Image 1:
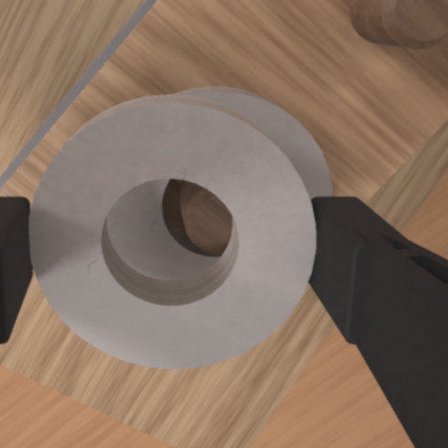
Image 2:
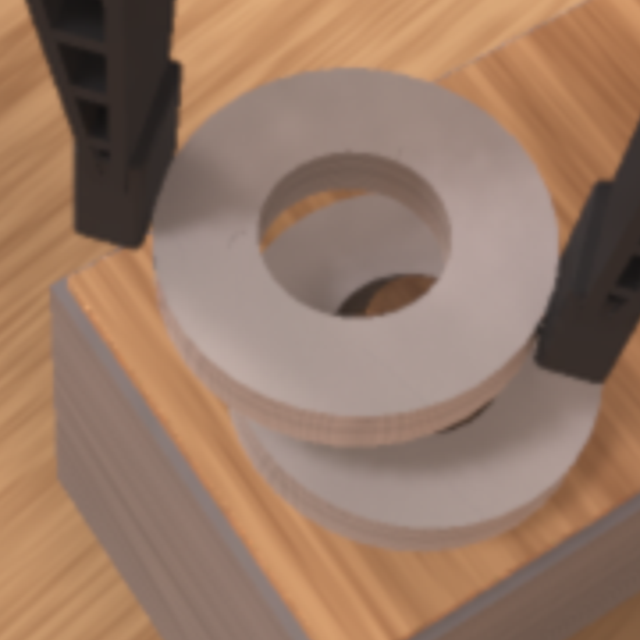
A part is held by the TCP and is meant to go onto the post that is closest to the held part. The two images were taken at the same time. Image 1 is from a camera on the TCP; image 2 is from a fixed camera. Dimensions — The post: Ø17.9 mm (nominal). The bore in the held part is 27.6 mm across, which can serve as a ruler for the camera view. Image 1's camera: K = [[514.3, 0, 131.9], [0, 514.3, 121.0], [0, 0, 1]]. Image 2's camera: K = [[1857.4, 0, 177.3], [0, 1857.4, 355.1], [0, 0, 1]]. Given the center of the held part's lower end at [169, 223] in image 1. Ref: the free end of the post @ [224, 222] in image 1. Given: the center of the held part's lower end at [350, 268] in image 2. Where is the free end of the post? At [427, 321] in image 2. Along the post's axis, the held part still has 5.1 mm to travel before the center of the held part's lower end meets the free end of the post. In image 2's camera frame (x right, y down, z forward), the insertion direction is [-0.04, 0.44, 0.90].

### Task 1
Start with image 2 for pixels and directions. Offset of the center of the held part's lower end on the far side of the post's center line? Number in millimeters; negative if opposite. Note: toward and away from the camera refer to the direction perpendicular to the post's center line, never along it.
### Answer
2
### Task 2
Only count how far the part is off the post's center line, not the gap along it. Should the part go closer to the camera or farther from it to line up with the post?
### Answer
Closer
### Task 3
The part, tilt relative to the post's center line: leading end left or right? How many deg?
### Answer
4° right
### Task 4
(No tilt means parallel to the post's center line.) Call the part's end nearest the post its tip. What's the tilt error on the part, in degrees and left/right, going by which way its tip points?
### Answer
4° right
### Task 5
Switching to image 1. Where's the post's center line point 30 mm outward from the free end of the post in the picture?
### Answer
[254, 293]
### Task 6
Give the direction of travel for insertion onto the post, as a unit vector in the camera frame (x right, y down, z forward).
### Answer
[0.00, -0.21, 0.98]
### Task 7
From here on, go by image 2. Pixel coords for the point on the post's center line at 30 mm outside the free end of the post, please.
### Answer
[464, 217]
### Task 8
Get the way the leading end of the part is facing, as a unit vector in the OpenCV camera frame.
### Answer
[0.02, 0.46, 0.89]
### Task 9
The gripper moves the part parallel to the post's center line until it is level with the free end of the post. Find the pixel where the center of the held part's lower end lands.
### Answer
[346, 285]
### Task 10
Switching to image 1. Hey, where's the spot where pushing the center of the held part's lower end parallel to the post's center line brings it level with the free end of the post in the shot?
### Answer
[167, 214]
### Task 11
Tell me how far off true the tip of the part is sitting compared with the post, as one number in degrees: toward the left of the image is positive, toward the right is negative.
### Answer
-4°
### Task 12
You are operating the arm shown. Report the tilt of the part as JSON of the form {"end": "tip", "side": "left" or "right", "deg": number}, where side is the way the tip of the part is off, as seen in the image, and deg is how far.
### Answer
{"end": "tip", "side": "right", "deg": 4}
